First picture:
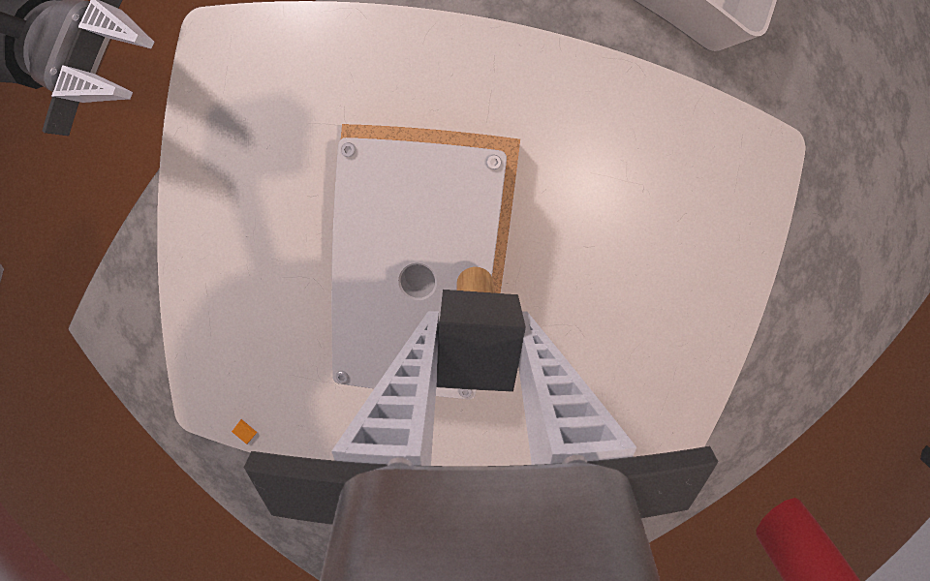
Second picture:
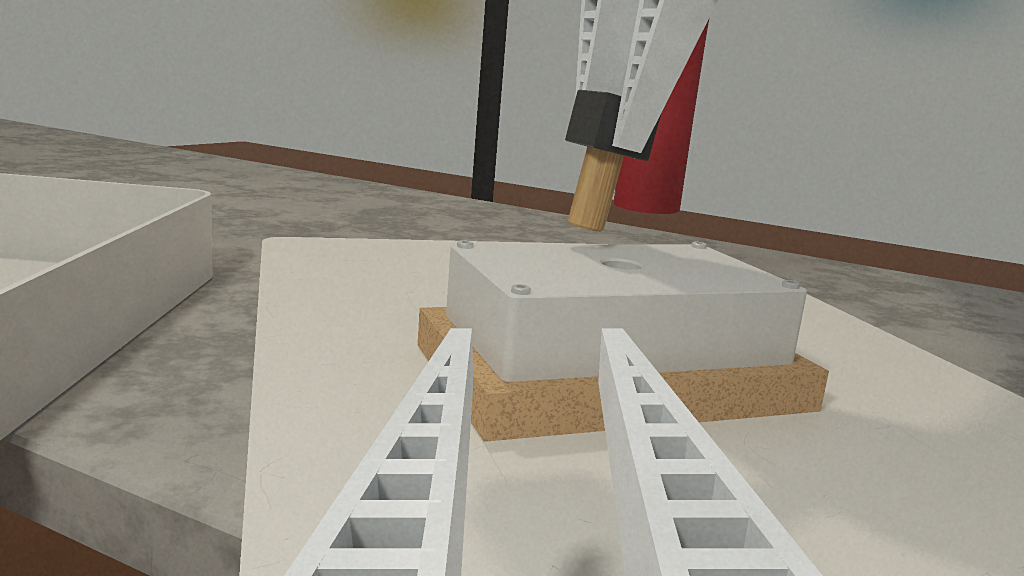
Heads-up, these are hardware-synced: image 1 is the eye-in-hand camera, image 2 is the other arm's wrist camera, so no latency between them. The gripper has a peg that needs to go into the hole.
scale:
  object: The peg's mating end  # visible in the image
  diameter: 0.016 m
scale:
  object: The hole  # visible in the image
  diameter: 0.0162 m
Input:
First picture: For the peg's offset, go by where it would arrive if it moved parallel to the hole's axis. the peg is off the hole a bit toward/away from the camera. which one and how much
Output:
toward, 7.4 mm

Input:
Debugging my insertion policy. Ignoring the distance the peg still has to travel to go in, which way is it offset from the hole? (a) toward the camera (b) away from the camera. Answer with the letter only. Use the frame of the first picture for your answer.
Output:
a

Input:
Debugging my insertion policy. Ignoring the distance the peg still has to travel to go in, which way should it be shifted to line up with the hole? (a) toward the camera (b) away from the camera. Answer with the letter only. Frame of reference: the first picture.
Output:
b

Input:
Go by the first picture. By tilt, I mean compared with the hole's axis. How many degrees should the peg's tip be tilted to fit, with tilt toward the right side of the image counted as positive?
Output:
2°

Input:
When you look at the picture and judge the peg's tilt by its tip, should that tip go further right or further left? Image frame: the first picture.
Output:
The tip should go further right.

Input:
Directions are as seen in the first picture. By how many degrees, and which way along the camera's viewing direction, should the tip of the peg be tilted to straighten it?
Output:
10° away from the camera

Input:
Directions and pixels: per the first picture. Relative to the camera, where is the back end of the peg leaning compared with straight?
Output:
Away from the camera

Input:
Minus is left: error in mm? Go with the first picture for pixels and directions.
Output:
25.6 mm

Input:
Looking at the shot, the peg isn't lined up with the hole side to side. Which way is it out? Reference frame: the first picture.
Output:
Right

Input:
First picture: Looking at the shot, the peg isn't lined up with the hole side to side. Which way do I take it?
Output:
Left
